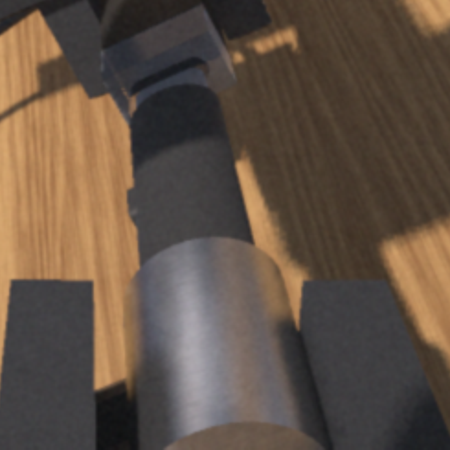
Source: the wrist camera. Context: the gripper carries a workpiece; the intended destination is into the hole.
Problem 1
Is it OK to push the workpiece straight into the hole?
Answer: Yes. It's lined up and straight, so guide it straight in.
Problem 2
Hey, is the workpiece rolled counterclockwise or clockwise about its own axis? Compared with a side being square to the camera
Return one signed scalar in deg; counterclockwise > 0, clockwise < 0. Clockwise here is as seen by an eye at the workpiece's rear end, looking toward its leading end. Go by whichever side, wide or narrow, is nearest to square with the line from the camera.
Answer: +18
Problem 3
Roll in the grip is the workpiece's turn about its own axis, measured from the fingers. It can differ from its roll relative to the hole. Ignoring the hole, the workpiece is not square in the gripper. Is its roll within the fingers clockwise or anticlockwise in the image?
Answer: Anticlockwise
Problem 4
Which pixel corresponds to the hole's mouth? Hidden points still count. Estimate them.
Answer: (169, 82)
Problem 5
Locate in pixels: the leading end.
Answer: (170, 87)
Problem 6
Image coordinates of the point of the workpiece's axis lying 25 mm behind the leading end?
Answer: (185, 184)
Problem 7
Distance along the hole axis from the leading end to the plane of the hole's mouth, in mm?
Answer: 1 mm
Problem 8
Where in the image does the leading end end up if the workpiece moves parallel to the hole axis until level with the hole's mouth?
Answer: (169, 82)
